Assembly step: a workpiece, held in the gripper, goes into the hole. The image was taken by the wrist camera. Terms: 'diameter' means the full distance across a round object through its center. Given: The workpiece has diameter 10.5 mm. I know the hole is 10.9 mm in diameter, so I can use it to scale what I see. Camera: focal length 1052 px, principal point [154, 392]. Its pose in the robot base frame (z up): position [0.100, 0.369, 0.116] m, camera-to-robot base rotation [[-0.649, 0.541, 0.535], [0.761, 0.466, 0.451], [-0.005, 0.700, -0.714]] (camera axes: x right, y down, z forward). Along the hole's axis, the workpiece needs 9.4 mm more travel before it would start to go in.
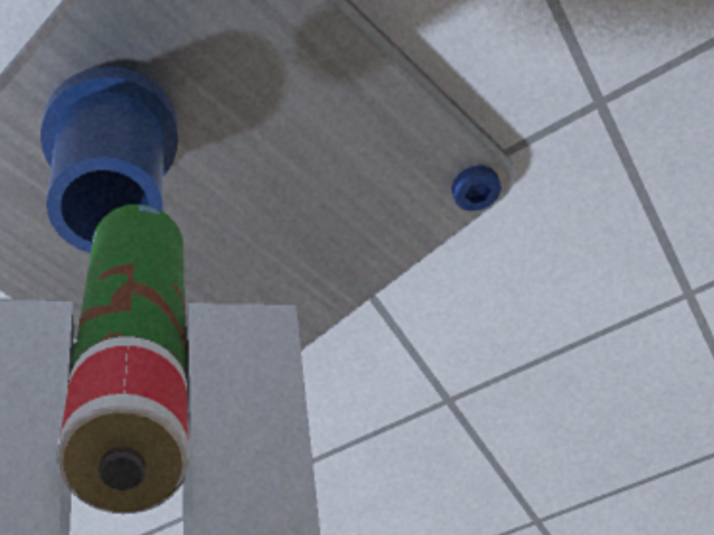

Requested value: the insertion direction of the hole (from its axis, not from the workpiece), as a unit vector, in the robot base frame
[0.00, 0.00, -1.00]
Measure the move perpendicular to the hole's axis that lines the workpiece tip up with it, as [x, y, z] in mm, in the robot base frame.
[3.7, -2.5, 0.0]
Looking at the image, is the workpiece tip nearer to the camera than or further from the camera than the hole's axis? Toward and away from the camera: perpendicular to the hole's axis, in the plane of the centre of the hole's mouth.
nearer
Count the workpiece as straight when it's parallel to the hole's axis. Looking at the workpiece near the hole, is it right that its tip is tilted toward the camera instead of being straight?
No
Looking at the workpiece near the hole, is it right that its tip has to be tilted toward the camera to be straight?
Yes
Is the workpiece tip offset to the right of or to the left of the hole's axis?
right
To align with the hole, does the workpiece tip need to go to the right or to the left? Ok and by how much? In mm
4.2 mm left
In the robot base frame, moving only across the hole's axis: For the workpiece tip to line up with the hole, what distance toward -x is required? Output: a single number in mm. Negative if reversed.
-3.7
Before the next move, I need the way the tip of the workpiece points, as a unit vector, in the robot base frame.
[0.17, 0.16, -0.97]
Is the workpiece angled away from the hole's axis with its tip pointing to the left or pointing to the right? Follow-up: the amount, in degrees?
1° right
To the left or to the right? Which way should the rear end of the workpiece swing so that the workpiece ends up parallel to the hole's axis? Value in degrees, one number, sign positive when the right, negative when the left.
1
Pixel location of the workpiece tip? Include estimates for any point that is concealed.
[138, 246]
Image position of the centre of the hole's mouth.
[104, 208]
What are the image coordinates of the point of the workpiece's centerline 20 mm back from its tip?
[132, 325]
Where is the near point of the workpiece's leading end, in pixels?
[140, 204]
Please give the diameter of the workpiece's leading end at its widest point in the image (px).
88
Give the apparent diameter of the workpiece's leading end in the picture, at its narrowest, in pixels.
81
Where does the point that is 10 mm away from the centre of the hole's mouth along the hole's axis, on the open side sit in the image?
[101, 258]
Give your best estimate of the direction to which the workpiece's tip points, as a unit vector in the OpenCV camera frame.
[0.02, -0.51, 0.86]
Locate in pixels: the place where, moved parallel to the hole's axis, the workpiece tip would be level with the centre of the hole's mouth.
[139, 200]
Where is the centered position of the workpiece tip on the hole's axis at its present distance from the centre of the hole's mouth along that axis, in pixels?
[101, 254]
